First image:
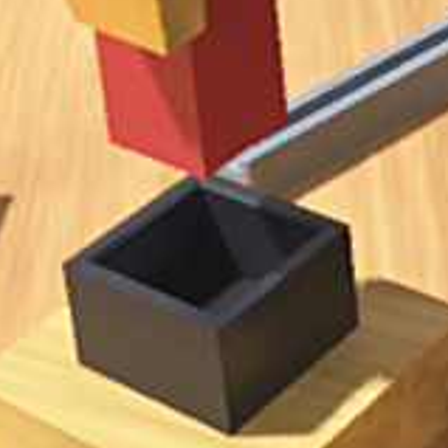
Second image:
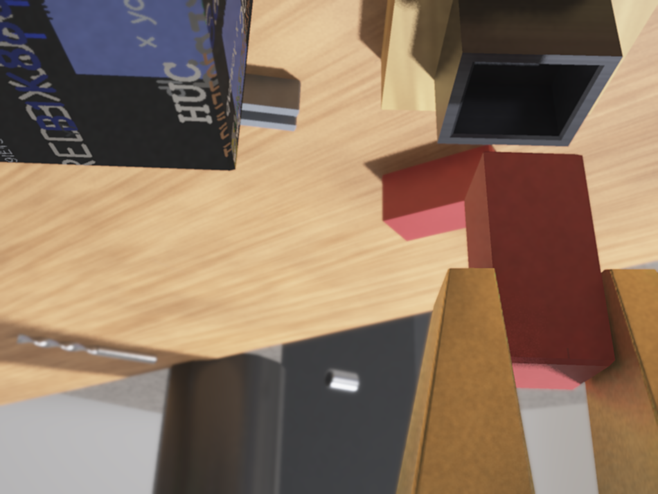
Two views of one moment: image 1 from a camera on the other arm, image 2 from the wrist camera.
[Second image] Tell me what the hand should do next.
It's lined up and straight, so push it straight in.

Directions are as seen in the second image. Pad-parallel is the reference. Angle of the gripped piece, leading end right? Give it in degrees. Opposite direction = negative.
+1.7
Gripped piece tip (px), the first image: [199, 136]
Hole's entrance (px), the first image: [206, 243]
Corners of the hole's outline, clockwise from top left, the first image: [91, 259], [199, 182], [321, 228], [214, 312]
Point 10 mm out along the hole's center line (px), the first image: [198, 176]
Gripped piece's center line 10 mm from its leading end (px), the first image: [191, 66]
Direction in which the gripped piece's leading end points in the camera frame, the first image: [0.09, 0.92, 0.38]
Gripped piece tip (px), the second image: [519, 176]
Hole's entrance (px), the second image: [520, 104]
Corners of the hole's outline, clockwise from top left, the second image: [475, 64], [600, 67], [559, 138], [453, 135]
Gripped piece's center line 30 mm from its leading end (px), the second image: [537, 344]
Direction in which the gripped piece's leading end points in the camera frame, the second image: [0.03, -0.90, 0.42]
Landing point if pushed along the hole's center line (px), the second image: [511, 105]
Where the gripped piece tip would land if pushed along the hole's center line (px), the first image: [212, 236]

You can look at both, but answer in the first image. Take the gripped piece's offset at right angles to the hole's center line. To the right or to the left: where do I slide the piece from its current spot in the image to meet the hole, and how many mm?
To the left, 0.8 mm

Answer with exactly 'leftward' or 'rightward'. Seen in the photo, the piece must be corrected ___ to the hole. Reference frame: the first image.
leftward
